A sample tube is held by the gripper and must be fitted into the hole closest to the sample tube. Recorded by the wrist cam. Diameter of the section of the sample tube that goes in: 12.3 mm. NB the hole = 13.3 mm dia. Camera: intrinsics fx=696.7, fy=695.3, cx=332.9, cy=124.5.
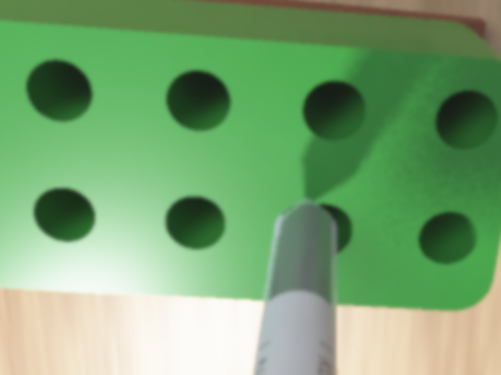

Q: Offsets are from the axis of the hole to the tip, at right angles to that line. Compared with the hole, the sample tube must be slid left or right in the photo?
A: Right
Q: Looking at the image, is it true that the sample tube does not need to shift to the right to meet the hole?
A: No
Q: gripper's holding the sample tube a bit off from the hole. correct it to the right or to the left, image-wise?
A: to the right
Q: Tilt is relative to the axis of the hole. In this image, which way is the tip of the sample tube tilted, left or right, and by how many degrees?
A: Right, 2 degrees
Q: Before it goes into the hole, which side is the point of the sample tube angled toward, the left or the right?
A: It's angled toward the right.
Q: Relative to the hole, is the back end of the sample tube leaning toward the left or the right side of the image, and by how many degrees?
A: Toward the left side, 2 degrees
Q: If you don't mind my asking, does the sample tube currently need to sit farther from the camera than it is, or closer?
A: farther
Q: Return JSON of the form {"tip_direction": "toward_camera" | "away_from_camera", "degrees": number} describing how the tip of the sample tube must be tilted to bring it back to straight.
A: {"tip_direction": "away_from_camera", "degrees": 2}
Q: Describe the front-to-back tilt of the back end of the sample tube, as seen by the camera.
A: Leaning away from the camera
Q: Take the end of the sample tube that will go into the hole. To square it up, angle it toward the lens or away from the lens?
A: Away from the lens
